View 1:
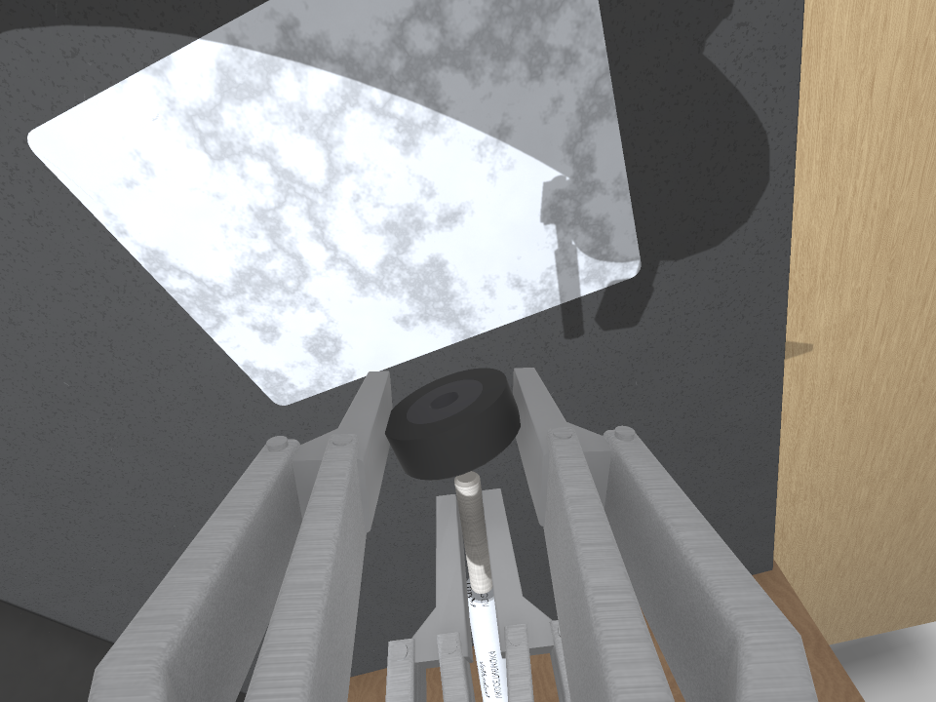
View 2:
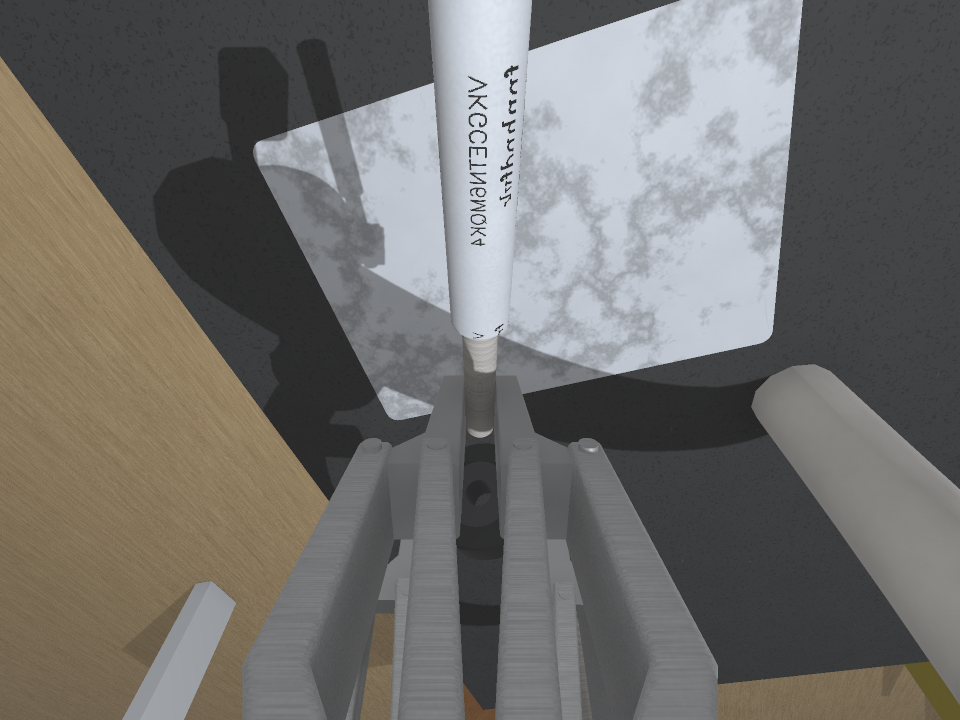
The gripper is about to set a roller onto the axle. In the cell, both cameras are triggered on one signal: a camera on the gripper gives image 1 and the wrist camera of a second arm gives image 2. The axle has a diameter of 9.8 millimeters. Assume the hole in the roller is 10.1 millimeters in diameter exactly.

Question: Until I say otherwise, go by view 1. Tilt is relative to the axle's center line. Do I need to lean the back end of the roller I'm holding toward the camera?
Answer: Yes.
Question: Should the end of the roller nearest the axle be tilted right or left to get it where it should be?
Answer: left
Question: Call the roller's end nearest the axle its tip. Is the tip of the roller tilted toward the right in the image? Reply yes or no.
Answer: yes
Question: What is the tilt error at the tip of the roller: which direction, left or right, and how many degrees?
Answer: Right, 13.9°
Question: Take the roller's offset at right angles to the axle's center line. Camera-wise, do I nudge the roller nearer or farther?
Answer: farther
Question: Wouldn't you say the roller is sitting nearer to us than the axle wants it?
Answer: Yes
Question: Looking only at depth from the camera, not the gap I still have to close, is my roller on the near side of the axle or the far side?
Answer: It's on the near side.
